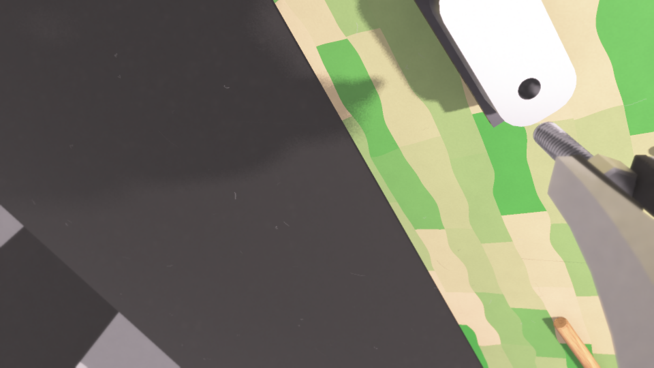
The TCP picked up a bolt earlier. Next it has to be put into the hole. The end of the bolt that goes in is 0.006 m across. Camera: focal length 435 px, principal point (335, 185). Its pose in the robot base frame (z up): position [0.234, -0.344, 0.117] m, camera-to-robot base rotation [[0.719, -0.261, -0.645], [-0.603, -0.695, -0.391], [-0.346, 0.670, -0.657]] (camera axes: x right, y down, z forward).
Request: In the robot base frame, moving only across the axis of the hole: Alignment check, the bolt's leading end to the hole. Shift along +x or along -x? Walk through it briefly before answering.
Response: Move right ≈ 6.3 mm, along [0.72, -0.60, -0.34]
Move down in the image ≈ -2.2 mm, along [-0.54, -0.80, 0.26]
x: 6.3 × 0.72 + -2.2 × -0.54 = 5.7 mm
=> +x

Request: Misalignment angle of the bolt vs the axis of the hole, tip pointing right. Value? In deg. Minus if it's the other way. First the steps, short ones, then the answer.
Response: Tip at (544, 132)
10 mm back along its center line: (566, 152)
If it were straight, that would be at (563, 150)
The difference has a component of 3.1 px right
At about 4.6 px/mm, that's 3.1 / 4.6 = 0.7 mm
Its tail end leans asin(0.7 / 10) = 4° that way, so its tip points left
=> -4

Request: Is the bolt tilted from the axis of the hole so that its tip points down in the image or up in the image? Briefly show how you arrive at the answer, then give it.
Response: Tip at (544, 132)
10 mm back along its center line: (566, 152)
If it were straight, that would be at (563, 150)
The difference has a component of 2.1 px down in the image
At about 4.35 px/mm, that's 2.1 / 4.35 = 0.5 mm
Its tail end leans asin(0.5 / 10) = 3° that way, so its tip points up in the image
=> Up

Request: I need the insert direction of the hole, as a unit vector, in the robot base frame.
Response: [-0.43, 0.00, -0.90]

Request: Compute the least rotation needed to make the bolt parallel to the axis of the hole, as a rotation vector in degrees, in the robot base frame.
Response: [-4, -1, 2]

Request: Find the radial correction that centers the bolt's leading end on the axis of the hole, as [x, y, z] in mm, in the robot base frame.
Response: [5.8, -2.0, -2.8]

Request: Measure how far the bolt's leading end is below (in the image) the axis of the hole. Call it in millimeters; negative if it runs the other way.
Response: +2.2
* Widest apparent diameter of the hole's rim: 25 px
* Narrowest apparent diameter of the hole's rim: 20 px
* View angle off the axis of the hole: 29 deg
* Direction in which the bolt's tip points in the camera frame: [-0.07, -0.53, 0.84]
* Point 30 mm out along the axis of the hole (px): (579, 128)
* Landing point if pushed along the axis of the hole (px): (505, 96)
